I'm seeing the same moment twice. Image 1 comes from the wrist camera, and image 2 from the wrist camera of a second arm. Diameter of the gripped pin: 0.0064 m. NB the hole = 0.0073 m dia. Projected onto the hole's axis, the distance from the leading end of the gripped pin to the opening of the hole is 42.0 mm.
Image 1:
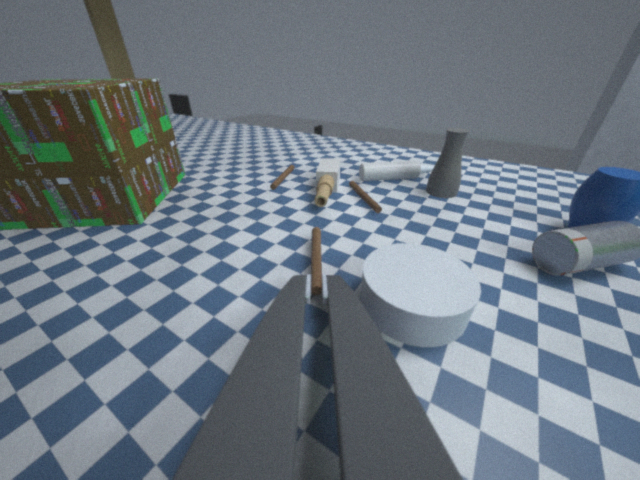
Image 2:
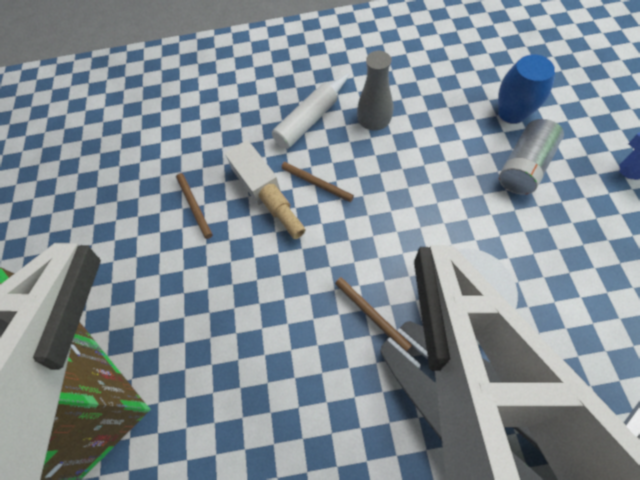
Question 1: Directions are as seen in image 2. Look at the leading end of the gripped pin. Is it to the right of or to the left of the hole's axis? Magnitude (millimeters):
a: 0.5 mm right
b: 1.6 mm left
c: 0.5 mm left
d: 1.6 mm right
d
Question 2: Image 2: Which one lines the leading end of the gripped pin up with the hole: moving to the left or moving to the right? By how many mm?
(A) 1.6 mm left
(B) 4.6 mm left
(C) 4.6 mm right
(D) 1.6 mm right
A
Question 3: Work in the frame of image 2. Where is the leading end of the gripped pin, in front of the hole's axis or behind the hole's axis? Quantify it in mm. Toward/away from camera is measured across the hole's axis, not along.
behind, 3.4 mm
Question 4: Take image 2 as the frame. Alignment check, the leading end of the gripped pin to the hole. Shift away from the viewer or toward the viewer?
toward
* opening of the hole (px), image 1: [320, 201]
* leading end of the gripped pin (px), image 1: [316, 230]
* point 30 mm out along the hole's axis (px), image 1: [315, 218]
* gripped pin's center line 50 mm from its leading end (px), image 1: [316, 277]
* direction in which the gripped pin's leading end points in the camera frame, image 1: [0.00, -0.56, 0.83]
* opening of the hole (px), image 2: [299, 234]
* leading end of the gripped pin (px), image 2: [338, 280]
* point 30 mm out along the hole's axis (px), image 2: [324, 267]
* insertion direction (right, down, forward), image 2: [-0.57, -0.73, 0.39]
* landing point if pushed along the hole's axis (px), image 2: [302, 234]
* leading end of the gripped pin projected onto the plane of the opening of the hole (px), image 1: [323, 204]
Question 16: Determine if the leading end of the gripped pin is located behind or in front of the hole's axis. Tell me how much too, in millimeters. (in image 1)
behind, 2.5 mm
